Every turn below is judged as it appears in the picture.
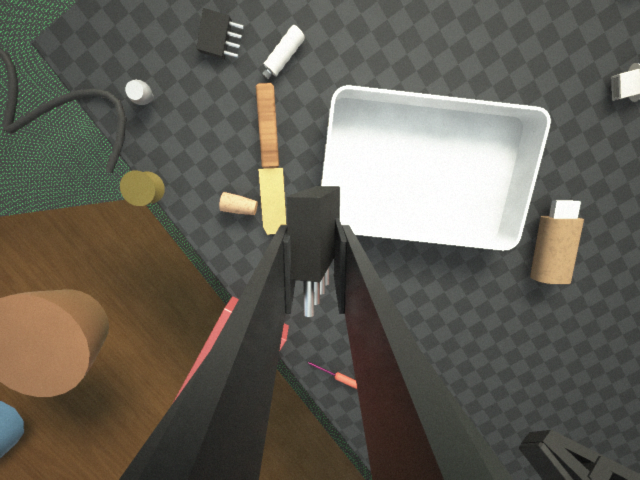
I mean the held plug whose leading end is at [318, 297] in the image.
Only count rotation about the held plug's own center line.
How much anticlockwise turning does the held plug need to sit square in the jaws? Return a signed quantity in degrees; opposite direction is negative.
14
